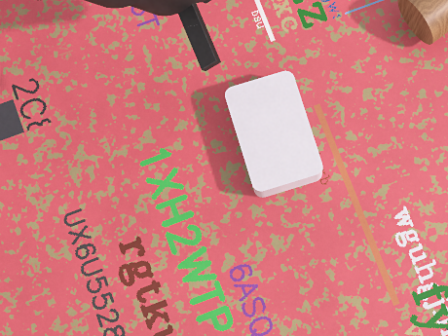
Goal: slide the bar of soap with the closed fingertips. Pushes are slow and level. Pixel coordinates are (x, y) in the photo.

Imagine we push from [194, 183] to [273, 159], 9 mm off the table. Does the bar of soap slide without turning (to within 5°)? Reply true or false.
false
